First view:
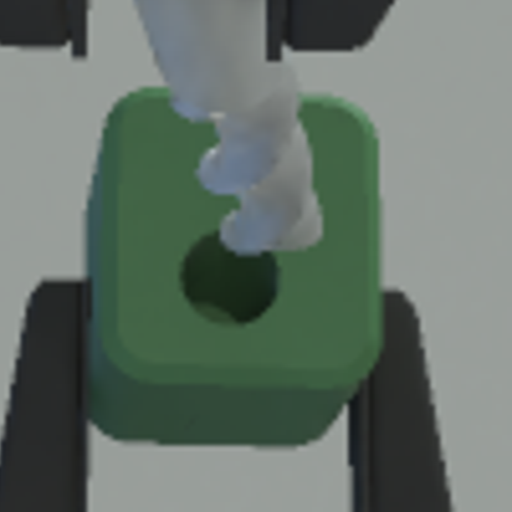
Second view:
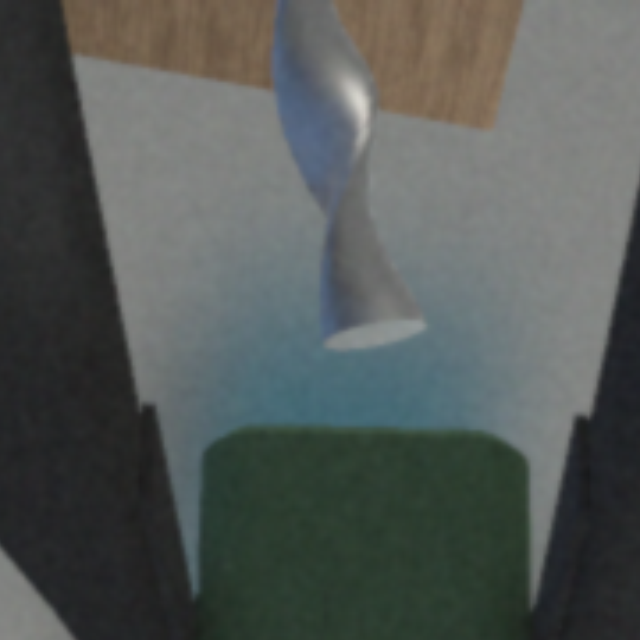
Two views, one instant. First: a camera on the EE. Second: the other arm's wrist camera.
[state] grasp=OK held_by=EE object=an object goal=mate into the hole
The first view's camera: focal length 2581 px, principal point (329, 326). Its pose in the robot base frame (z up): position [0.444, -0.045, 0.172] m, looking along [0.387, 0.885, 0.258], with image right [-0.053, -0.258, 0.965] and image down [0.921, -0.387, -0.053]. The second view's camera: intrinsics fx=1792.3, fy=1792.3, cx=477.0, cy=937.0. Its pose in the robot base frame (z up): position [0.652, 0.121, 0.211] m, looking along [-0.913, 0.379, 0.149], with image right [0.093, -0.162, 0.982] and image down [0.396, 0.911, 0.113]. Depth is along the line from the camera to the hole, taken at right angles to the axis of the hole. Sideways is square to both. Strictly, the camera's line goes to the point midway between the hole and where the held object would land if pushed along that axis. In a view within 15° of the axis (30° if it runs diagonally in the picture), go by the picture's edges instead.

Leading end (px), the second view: (374, 334)
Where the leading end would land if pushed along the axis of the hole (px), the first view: (250, 273)
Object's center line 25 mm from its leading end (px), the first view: (250, 149)
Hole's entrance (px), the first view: (230, 277)
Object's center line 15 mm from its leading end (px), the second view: (337, 150)
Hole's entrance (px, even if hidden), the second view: (350, 480)
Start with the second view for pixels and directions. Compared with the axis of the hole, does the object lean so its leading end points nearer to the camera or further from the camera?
Further
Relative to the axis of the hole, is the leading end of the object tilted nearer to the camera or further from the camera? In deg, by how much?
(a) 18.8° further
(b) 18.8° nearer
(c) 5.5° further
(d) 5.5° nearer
c
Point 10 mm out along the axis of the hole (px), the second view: (351, 357)
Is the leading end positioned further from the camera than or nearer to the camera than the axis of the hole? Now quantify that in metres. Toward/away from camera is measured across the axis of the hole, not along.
0.0004 m further
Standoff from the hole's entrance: 0.0122 m
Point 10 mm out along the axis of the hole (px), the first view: (246, 240)
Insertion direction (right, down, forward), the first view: [-0.16, 0.26, 0.95]
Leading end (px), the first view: (271, 228)
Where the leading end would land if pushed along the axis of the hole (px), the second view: (373, 483)
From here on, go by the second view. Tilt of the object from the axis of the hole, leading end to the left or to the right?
Right
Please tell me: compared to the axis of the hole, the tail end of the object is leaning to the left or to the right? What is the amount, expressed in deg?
11.0° left
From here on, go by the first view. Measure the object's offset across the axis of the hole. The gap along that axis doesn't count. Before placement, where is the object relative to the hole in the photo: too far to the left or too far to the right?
It's too far to the right.
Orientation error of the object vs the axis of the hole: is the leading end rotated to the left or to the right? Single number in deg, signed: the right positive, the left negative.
8.0
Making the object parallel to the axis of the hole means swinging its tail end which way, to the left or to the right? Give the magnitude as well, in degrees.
8.0° right
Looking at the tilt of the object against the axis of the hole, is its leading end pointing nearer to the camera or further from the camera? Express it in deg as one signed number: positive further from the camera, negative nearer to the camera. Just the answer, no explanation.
9.3
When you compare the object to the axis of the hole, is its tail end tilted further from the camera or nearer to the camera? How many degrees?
9.3° nearer
